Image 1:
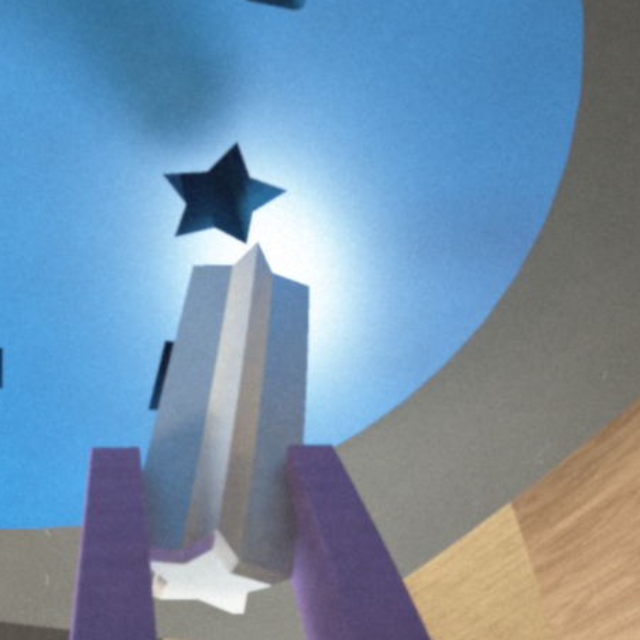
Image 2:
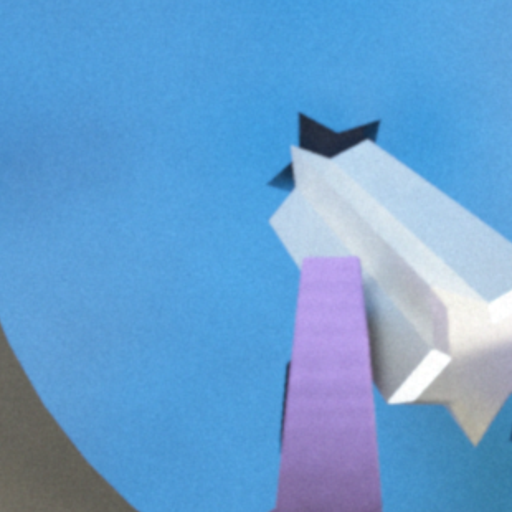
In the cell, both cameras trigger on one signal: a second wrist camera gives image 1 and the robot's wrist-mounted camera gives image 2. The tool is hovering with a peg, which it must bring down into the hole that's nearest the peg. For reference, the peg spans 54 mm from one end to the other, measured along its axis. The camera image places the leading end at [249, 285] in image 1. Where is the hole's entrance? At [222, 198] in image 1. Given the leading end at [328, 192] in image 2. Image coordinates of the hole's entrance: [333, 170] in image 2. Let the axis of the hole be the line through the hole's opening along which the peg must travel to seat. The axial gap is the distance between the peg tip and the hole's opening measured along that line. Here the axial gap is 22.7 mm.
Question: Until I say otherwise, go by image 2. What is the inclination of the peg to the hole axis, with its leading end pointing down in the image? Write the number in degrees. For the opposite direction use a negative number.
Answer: -1
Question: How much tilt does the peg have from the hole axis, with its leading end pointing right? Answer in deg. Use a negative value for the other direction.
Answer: -14
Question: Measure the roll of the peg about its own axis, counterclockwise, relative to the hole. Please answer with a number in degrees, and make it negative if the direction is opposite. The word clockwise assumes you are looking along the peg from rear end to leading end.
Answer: 7
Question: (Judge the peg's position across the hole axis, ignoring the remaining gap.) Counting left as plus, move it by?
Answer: -2 mm
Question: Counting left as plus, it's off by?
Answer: 2 mm
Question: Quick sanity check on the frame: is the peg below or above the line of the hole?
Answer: Above
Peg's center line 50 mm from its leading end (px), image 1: [209, 550]
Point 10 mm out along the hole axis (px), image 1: [230, 229]
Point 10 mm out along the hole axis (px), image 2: [335, 184]
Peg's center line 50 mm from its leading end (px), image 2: [470, 343]
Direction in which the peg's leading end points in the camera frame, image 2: [-0.26, -0.40, 0.88]
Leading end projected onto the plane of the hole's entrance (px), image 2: [325, 158]
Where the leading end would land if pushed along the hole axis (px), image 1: [228, 208]
